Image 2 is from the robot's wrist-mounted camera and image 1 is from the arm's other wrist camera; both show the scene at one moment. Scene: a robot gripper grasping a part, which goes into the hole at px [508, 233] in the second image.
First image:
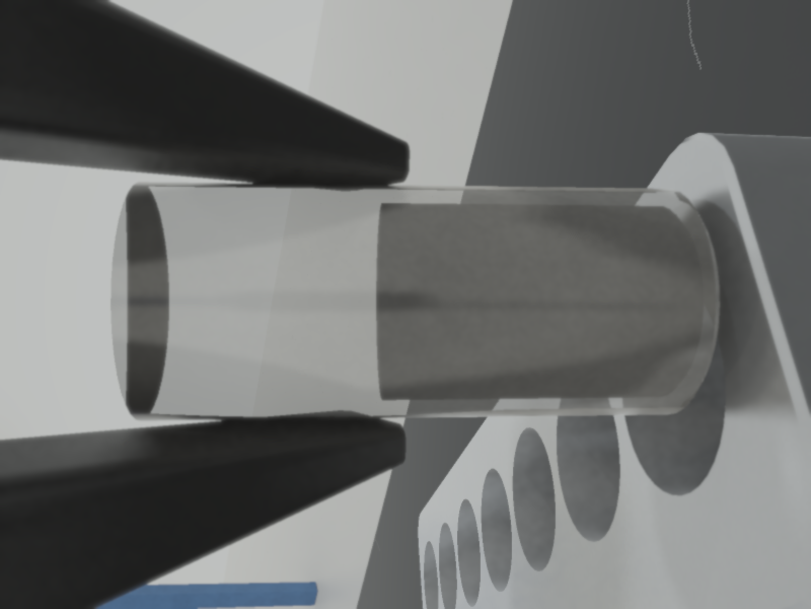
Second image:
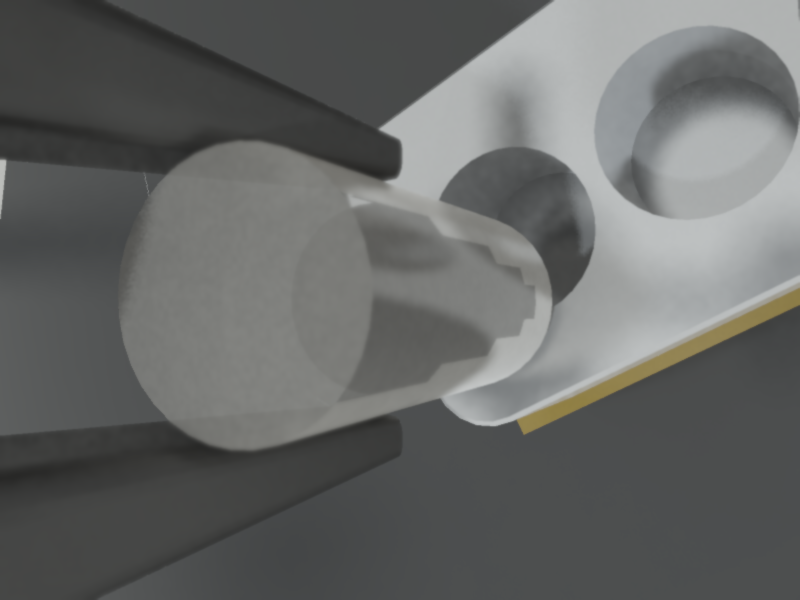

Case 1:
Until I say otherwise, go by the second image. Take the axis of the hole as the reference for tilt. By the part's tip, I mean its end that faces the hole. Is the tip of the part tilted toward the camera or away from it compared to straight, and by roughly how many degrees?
Away from the camera, 3°
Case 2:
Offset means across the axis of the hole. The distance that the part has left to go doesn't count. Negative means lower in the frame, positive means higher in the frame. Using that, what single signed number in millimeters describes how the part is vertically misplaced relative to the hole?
-10.7 mm
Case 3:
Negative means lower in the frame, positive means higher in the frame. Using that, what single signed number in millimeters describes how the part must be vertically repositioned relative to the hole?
+10.7 mm
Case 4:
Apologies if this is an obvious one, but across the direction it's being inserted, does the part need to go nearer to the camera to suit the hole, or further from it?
nearer
